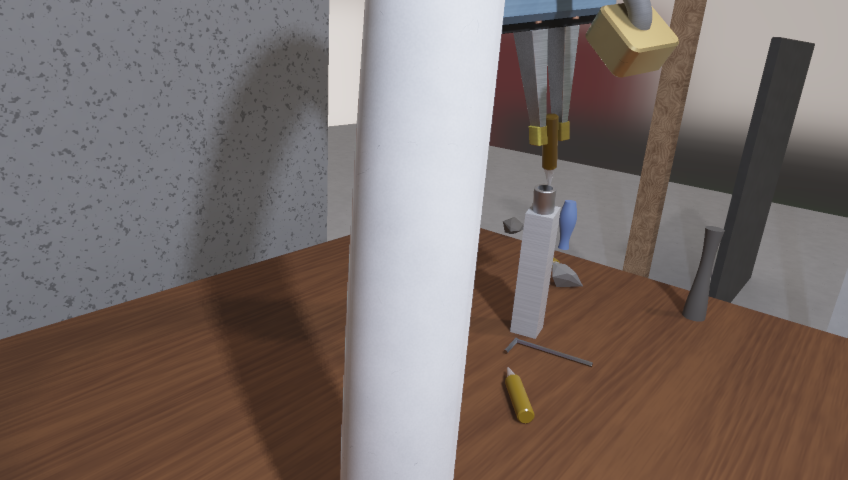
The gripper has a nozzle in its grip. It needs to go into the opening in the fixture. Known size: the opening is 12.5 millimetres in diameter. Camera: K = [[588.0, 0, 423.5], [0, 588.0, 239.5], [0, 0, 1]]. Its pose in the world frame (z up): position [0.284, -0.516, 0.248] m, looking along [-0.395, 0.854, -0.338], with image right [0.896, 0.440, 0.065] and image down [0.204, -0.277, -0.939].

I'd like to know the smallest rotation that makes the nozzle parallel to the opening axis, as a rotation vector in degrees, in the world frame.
[-6, 2, 0]

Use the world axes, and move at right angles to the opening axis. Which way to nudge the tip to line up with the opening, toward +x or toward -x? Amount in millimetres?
2.0 mm -x

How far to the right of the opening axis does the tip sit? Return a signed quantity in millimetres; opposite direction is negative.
2.7

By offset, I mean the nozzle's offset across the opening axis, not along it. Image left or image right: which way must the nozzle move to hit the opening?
Image left

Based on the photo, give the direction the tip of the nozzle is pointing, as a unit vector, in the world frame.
[0.04, 0.28, -0.96]

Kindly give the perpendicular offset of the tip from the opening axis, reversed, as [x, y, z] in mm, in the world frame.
[-2.0, -3.1, -0.6]

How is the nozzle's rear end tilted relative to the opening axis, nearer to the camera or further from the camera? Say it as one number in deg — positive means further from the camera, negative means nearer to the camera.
-5

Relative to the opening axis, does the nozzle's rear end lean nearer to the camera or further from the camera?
Nearer
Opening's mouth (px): (545, 187)
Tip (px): (548, 185)
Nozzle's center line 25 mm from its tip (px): (549, 157)
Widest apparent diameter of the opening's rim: 15 px
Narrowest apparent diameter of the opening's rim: 6 px
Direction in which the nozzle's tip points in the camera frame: [0.09, 0.83, 0.55]
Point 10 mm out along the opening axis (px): (546, 176)
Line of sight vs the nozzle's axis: 61°
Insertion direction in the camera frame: [0.01, 0.88, 0.48]
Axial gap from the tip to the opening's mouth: 1.3 mm
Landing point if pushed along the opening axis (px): (548, 186)
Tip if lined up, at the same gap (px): (545, 186)
